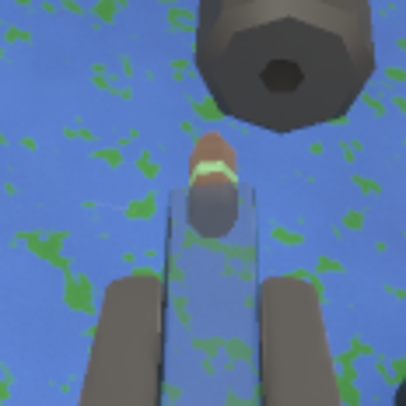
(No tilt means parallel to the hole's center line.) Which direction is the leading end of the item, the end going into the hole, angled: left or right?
left
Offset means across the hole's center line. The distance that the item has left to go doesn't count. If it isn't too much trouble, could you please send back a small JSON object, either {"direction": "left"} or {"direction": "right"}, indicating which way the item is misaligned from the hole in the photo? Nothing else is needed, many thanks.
{"direction": "left"}
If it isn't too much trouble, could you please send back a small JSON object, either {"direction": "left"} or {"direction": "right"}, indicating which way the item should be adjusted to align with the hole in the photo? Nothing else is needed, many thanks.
{"direction": "right"}
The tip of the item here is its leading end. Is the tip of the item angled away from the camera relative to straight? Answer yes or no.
yes
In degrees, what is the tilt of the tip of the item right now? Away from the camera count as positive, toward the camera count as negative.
+5°
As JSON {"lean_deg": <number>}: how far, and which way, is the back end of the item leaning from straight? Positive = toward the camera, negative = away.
{"lean_deg": 5}
